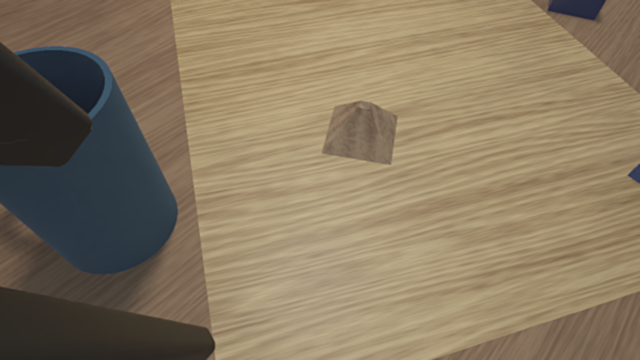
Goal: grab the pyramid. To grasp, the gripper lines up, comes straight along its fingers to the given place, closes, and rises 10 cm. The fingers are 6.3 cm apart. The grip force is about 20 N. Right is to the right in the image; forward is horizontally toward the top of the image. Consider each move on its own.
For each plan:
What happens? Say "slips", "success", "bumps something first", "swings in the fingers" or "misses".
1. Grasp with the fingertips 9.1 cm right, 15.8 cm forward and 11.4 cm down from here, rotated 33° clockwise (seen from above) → slips
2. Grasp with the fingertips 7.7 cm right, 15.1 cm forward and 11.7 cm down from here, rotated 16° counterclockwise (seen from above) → slips
